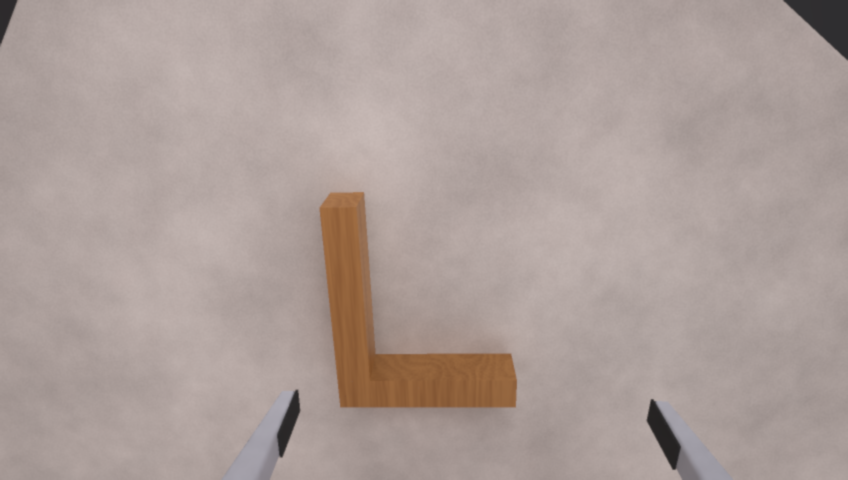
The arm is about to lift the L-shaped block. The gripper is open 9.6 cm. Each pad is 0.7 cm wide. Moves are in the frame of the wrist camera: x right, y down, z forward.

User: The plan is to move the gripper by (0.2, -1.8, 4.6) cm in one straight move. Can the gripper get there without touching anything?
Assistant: Yes

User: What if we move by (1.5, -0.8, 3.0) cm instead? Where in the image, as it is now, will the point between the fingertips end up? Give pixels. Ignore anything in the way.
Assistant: (507, 353)

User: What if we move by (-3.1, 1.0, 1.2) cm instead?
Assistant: (364, 424)

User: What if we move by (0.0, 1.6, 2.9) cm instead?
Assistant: (464, 426)
